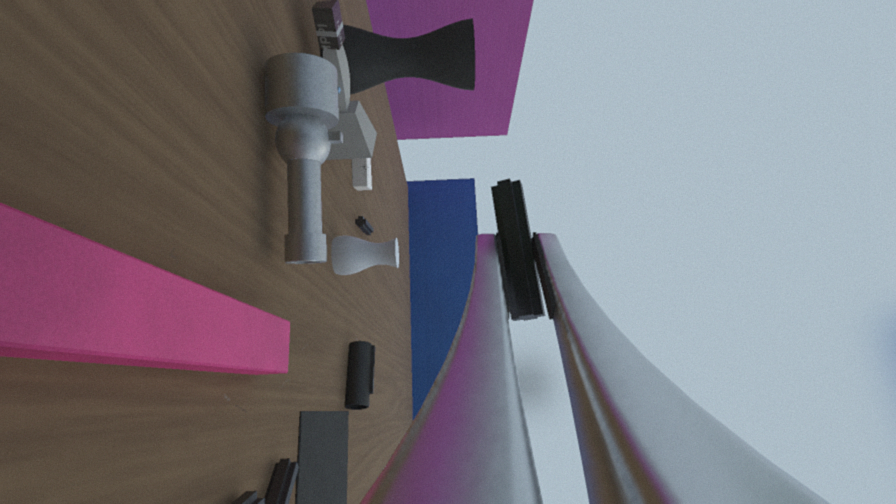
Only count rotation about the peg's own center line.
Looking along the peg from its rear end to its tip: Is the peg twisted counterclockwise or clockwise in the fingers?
counterclockwise
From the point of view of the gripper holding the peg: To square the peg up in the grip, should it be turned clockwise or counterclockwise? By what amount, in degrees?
18.3° clockwise
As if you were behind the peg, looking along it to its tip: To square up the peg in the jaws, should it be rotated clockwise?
yes
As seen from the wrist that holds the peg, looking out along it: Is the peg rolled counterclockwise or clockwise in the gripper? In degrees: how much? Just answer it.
18.3° counterclockwise
